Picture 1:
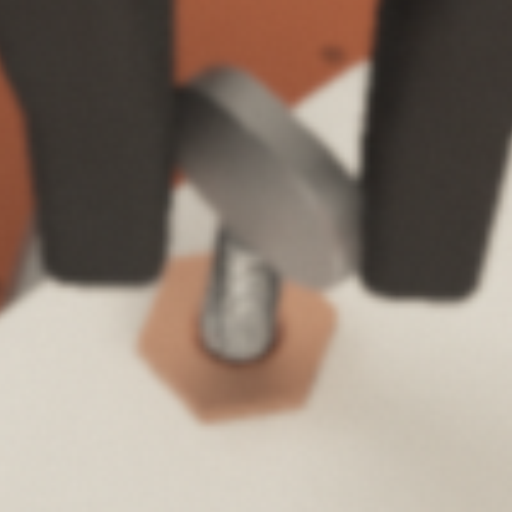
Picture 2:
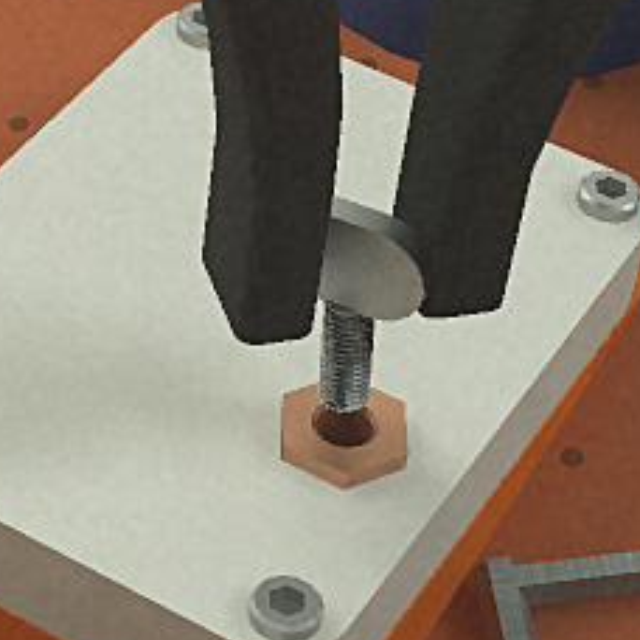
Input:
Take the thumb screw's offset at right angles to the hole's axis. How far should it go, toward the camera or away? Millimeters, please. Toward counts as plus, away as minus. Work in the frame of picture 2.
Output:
+1.4 mm
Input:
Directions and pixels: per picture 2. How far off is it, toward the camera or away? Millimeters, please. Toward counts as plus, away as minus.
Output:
-1.4 mm
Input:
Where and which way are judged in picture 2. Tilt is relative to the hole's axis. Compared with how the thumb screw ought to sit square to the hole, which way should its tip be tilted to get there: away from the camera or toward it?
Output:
Toward it
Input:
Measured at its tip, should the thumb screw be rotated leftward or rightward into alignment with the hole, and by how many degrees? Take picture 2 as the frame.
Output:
Leftward, 4°
